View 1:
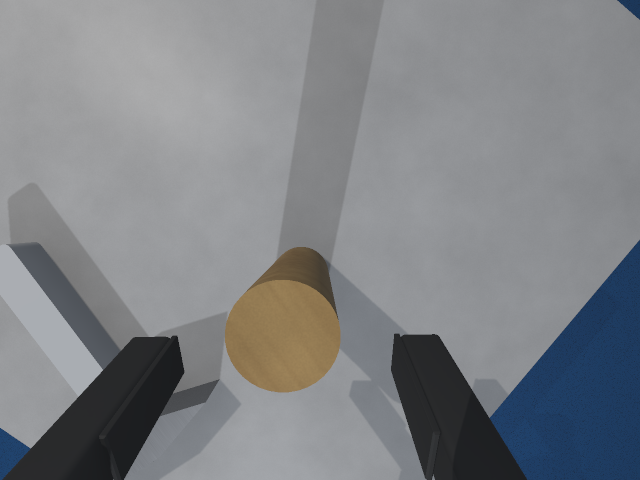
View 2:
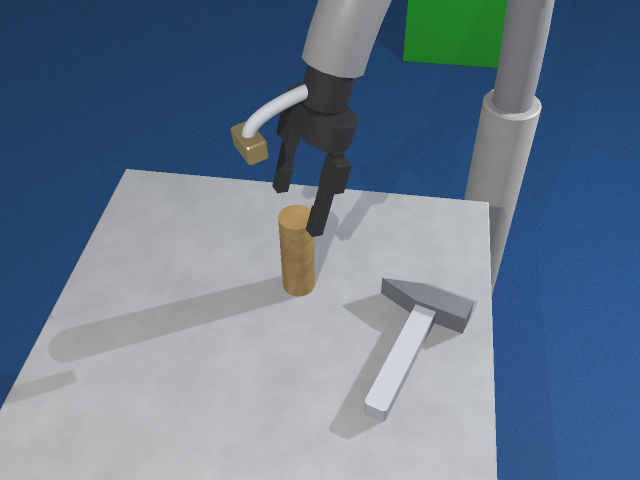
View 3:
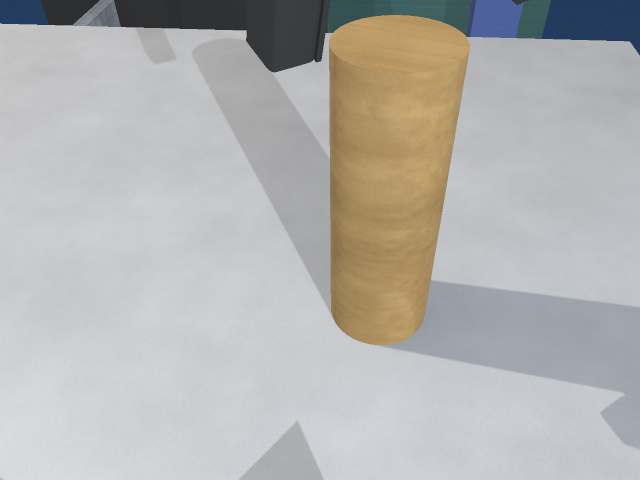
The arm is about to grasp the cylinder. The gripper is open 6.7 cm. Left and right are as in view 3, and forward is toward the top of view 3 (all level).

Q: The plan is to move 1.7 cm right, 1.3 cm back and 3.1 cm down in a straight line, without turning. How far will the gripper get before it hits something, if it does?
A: All the way
